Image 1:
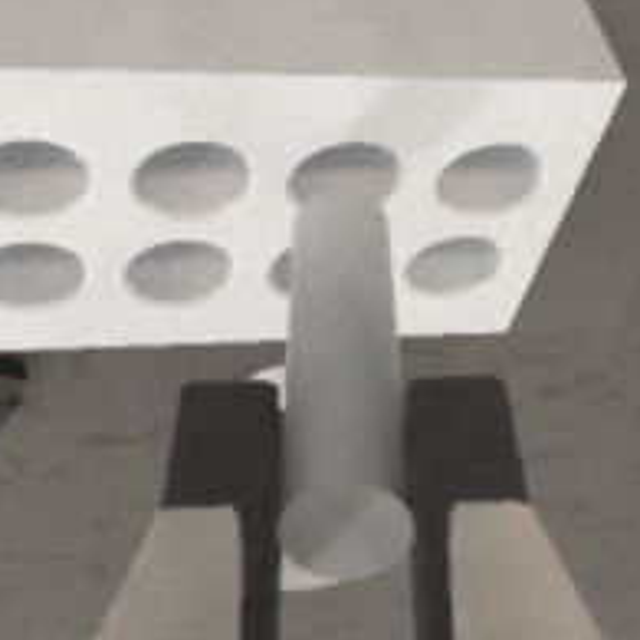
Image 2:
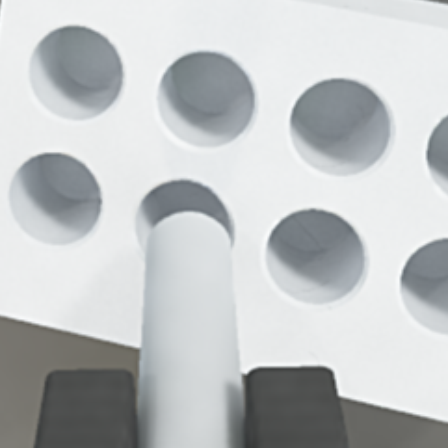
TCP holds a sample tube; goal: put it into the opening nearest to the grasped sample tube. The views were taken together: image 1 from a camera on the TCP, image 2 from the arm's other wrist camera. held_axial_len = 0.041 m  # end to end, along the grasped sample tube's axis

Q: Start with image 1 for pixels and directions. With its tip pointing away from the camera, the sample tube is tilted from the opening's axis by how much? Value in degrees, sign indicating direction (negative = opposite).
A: 16
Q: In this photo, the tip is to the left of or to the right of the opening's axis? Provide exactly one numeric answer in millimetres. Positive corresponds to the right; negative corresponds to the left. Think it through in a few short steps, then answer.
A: Tip at (340, 225), opening at (346, 182)
Gap along the axis ≈ 5.9 mm
Pushed straight in, it lands at (335, 187)
Its miss has a component of 12.4 px to the left
Scale that way ≈ 7.2 px/mm
Offset = 12.4 / 7.2 = 1.7 mm
Answer: -1.7
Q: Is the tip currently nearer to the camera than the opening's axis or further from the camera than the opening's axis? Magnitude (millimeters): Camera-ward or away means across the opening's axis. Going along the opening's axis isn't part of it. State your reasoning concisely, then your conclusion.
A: Image 1: tip at (340, 225), opening at (346, 182)
Image 2: tip at (188, 243), opening at (182, 229)
Let g be the gap along the axis, d the offset away from image 1's camera, and s the offset to the right in image 1
s ≈ -1.7 mm
In image 1 it looks 5.1 mm out along the axis: 0.81 g + 0.58 d = 5.1
In image 2 it looks 1.6 mm out along the axis: 0.44 g - 0.84 d + 0.31 s = 1.6
Solving: g = 5.9 mm, d = 0.6 mm
Answer: further, 0.6 mm
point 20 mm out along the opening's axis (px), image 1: (369, 322)
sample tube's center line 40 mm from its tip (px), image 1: (345, 524)
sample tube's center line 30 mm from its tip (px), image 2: (190, 424)
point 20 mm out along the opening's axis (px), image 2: (164, 296)
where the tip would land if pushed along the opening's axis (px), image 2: (192, 225)
